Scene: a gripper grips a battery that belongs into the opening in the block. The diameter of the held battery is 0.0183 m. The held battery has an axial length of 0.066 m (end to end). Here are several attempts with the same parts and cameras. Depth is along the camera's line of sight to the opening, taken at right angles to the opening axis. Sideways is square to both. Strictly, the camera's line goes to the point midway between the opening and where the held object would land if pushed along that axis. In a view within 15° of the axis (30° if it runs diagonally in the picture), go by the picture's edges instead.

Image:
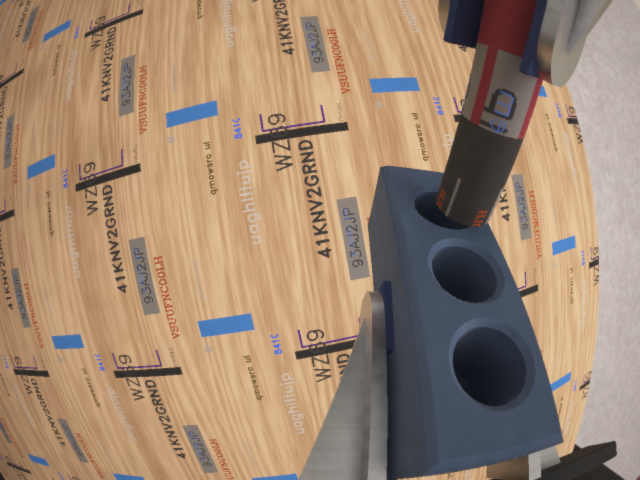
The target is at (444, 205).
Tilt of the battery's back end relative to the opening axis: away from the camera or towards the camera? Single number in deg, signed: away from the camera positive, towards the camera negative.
0
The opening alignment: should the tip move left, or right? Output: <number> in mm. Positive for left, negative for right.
5.9
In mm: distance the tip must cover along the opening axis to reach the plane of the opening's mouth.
2.5 mm

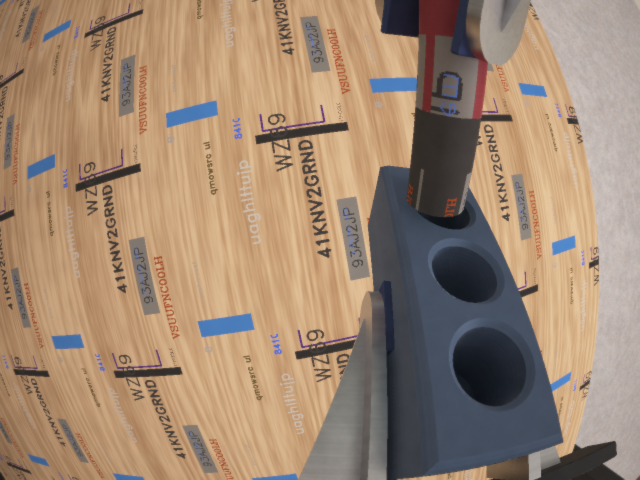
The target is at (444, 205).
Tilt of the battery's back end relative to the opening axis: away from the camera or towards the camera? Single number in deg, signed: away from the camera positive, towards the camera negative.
4
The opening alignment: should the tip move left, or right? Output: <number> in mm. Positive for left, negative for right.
-3.0
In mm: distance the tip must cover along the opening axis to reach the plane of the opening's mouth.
1.9 mm

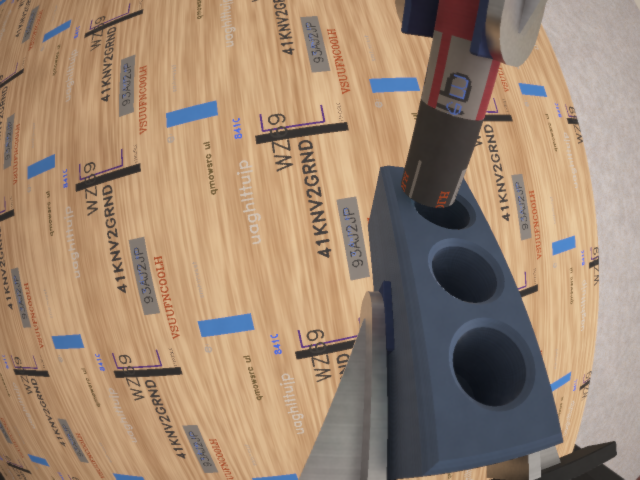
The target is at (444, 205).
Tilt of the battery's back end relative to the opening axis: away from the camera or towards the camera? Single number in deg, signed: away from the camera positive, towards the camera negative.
0
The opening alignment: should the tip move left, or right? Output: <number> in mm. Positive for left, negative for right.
-6.5
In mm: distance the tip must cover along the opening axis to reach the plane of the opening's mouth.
2.3 mm

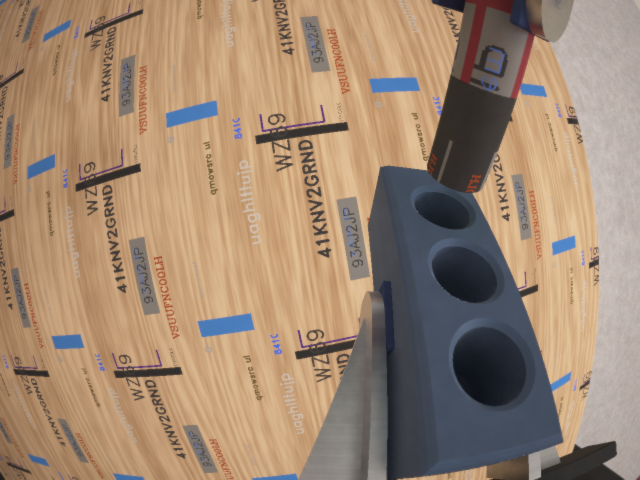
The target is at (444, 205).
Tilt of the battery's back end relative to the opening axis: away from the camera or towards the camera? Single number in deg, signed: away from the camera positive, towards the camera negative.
0
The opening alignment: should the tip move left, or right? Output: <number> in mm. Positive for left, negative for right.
0.0
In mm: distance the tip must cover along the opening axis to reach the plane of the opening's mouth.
11.5 mm

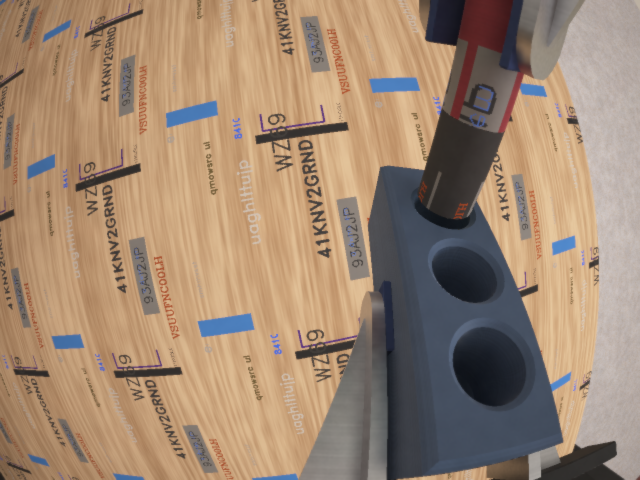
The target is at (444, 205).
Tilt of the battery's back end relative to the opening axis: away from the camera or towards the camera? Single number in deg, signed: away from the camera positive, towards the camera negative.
0
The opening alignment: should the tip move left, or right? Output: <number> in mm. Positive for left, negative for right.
-0.4
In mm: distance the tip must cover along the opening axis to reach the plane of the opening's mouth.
1.8 mm

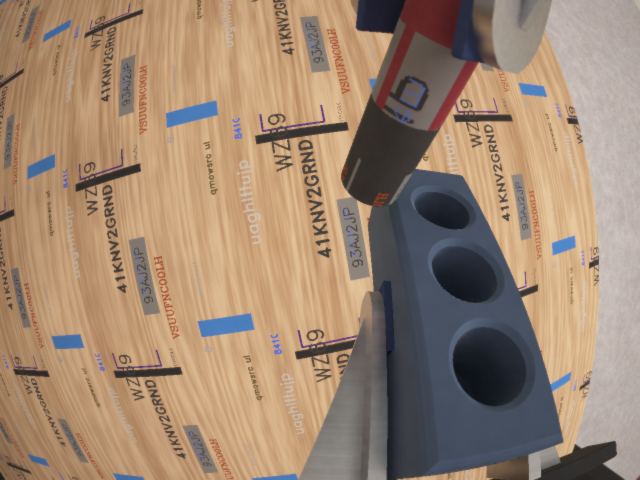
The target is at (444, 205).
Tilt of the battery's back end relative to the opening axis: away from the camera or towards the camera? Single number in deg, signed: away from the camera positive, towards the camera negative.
-11
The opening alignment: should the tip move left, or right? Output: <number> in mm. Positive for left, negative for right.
-23.9
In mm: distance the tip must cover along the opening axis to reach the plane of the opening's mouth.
4.4 mm

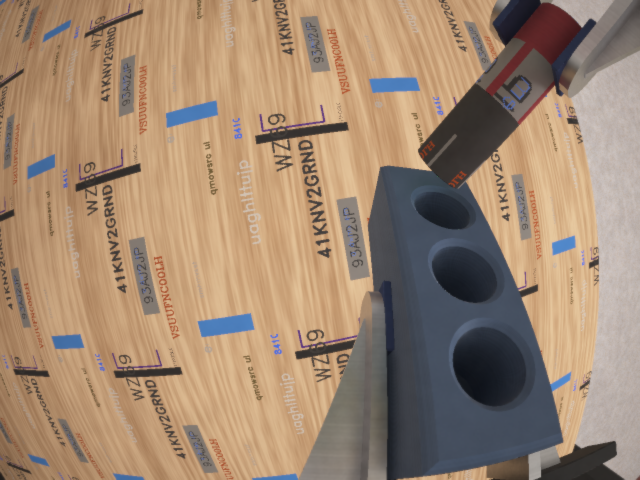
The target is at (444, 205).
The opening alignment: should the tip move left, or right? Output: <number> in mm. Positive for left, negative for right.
-5.7
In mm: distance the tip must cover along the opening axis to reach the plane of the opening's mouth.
8.0 mm

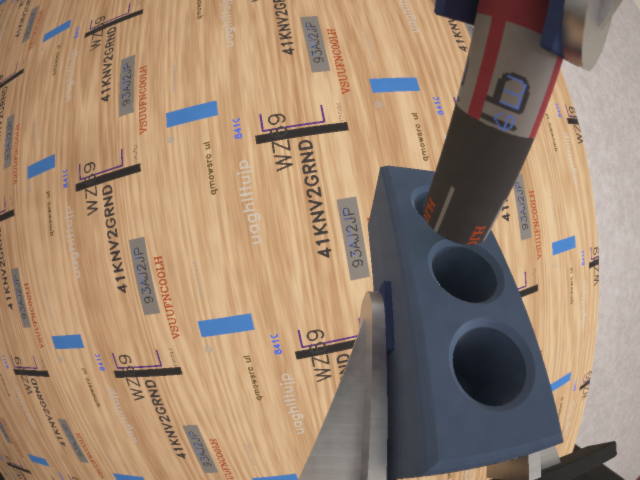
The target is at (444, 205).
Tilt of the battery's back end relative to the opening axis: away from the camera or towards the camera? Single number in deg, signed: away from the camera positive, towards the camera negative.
0
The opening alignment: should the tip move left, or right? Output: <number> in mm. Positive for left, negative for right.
4.7
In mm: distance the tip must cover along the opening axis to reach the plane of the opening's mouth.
8.6 mm
